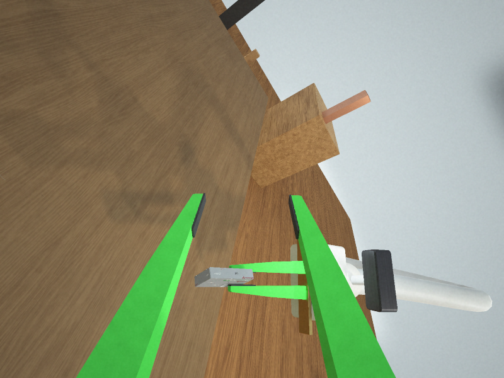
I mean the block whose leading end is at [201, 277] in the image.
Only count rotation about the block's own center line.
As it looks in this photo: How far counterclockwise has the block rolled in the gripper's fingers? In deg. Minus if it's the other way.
18
